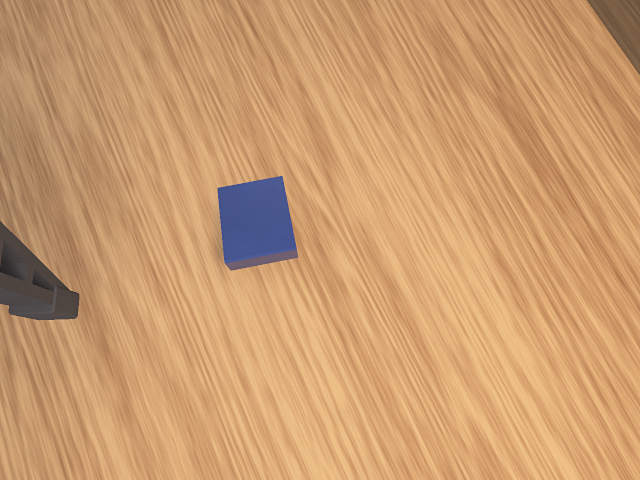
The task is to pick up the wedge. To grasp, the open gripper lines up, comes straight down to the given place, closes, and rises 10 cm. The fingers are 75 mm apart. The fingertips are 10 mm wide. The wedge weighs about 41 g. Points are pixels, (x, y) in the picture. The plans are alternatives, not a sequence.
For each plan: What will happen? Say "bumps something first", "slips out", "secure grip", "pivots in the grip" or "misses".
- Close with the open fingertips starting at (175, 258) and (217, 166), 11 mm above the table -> misses
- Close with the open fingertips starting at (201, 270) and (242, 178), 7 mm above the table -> slips out
